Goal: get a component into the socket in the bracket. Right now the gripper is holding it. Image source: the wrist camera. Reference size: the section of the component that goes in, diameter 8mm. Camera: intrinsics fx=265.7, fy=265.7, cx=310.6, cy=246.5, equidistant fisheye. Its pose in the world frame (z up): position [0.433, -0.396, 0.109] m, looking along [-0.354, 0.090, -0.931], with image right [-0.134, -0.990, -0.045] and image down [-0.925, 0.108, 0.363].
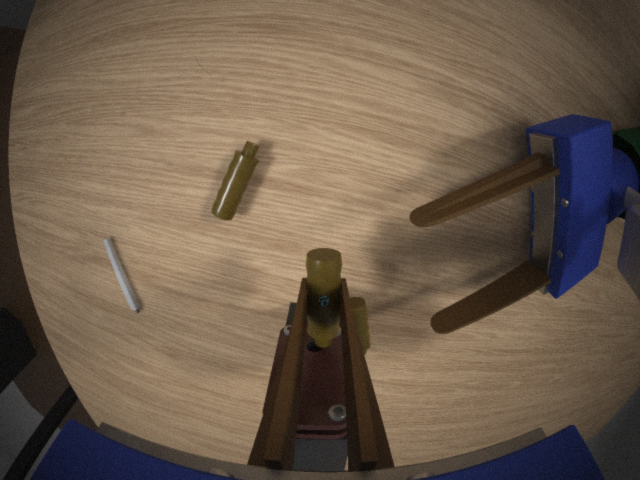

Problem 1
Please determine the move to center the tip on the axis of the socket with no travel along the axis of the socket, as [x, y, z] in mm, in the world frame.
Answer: [0.5, 4.1, -0.1]
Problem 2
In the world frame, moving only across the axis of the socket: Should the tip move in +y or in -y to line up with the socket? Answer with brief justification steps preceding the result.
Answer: Move right ≈ -4.1 mm, along [-0.12, -0.99, -0.02]
Move away from the camera ≈ 0.2 mm, along [0.00, 0.02, -1.00]
y: -4.1 × -0.99 + 0.2 × 0.02 = 4.1 mm
Answer: +y
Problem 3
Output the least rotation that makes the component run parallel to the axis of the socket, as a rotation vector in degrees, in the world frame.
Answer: [0, 0, 0]
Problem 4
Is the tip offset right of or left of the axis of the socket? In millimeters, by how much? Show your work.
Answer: Tip at (323, 342), socket at (314, 346)
Gap along the axis ≈ 3.0 mm
Pushed straight in, it lands at (323, 346)
Its miss has a component of 8.5 px right
Scale that way ≈ 2.06 px/mm
Offset = 8.5 / 2.06 = 4.1 mm
Answer: Right, 4.1 mm
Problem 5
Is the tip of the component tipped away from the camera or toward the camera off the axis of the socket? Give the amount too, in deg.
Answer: 0°
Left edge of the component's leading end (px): (315, 342)
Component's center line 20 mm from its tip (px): (323, 308)
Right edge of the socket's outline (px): (323, 346)
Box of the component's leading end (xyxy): [315, 336, 331, 347]
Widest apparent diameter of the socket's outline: 17 px
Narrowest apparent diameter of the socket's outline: 11 px
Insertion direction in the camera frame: [0.02, 0.93, 0.36]
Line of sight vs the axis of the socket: 47°
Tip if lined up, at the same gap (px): (314, 341)
